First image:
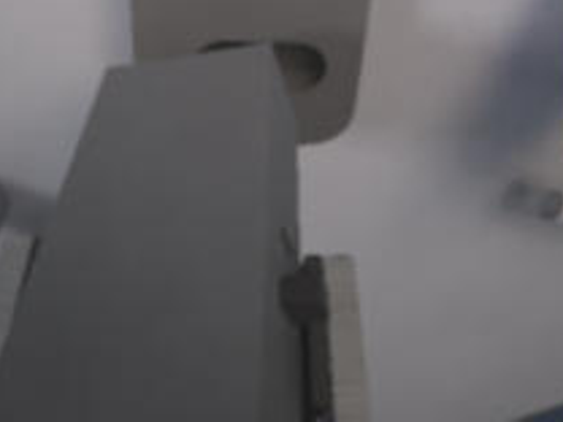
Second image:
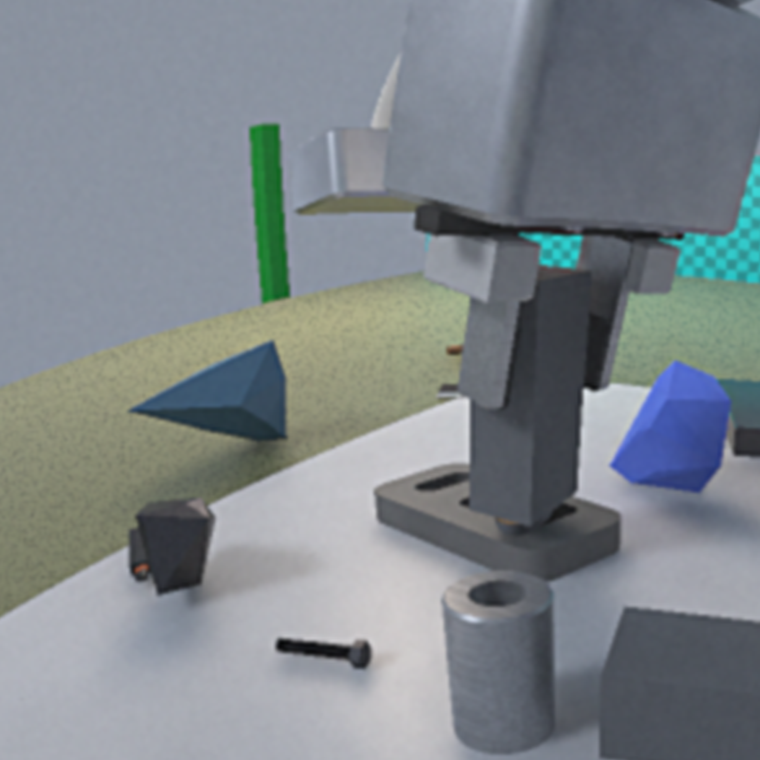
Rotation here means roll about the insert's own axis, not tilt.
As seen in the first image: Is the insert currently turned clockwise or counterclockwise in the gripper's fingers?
Counterclockwise
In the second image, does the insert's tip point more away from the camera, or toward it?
Away
